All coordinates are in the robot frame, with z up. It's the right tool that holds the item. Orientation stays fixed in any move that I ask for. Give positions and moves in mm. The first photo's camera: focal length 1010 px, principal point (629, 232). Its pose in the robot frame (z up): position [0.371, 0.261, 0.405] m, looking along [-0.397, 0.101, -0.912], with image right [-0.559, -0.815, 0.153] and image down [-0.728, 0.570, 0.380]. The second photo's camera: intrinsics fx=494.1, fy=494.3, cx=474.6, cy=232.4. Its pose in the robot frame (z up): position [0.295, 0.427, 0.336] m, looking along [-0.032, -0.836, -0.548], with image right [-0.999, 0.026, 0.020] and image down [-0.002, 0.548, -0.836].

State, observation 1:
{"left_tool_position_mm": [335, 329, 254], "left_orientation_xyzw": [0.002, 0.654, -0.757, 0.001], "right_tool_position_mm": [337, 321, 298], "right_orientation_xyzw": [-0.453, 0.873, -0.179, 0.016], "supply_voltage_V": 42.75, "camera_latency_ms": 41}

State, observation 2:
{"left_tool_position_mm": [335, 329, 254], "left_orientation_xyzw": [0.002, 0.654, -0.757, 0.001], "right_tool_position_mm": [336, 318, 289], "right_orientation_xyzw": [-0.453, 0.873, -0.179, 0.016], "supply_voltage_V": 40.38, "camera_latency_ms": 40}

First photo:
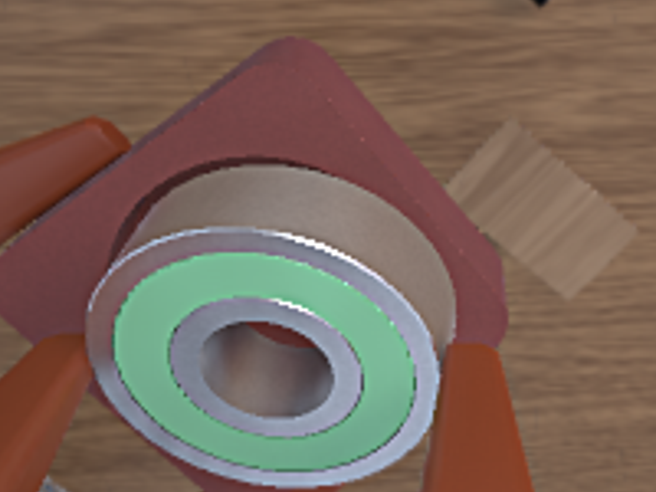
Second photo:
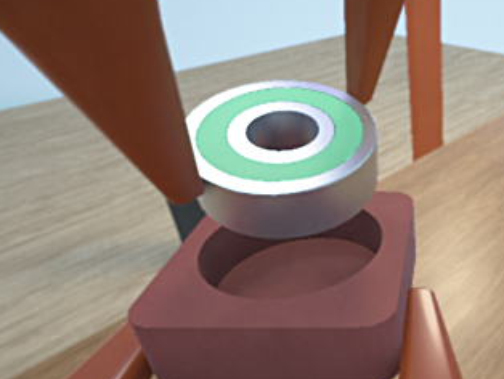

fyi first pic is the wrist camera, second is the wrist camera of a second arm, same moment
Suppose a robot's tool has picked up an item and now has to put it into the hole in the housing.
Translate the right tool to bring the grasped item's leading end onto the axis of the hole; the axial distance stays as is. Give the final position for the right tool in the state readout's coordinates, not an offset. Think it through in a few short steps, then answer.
Now at [336, 318, 289]
Move by [-1, 9, 0]
x: 336 - 1 = 335
y: 318 + 9 = 327
z: 289 + 0 = 289
Answer: [335, 327, 289]
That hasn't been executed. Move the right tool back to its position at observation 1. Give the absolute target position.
[337, 321, 298]
